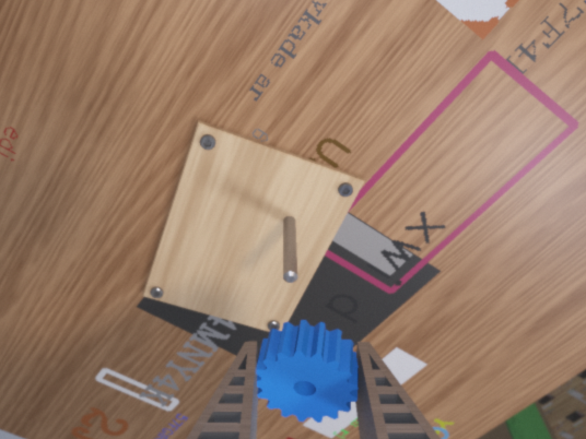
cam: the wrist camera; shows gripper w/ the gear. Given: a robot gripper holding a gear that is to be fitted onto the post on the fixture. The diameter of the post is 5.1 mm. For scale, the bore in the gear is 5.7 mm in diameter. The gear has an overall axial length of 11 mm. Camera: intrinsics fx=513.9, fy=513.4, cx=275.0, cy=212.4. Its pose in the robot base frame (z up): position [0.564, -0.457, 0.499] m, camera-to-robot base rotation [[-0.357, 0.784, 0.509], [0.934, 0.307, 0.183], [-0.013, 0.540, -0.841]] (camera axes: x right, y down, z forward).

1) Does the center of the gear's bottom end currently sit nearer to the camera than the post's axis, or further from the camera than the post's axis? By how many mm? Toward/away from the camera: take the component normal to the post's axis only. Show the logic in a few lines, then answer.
Leading end at (309, 356), post at (290, 279)
Gap along the axis ≈ 37.7 mm
Pushed straight on, it lands at (304, 268)
Its miss has a component of 10.4 px nearer to the camera
Scale that way ≈ 2.32 px/mm
Offset = 10.4 / 2.32 = 4.5 mm
=> 4.5 mm nearer
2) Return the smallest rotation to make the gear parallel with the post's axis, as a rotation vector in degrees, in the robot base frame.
[-8, -2, 0]
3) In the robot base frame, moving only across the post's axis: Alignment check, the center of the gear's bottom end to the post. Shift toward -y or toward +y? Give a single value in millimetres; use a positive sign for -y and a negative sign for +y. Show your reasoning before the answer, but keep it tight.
Move to the right ≈ -4.8 mm, along [-0.40, 0.92, 0.00]
Move further from the camera ≈ 4.5 mm, along [0.92, 0.40, 0.00]
y: -4.8 × 0.92 + 4.5 × 0.4 = -2.6 mm
=> 2.6
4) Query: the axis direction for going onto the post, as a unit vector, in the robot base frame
[0.00, 0.00, -1.00]
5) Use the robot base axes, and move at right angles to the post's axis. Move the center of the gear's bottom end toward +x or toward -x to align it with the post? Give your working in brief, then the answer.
Move to the right ≈ -4.8 mm, along [-0.40, 0.92, 0.00]
Move further from the camera ≈ 4.5 mm, along [0.92, 0.40, 0.00]
x: -4.8 × -0.4 + 4.5 × 0.92 = 6.1 mm
=> +x
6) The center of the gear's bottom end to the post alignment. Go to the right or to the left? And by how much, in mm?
4.8 mm left
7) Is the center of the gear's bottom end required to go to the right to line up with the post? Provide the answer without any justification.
No
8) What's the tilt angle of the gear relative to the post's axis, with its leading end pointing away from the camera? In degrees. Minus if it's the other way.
1
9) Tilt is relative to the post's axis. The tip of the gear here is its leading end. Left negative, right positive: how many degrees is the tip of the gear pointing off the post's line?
8°
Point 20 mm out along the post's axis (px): (291, 321)
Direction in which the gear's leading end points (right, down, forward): [0.16, -0.52, 0.84]
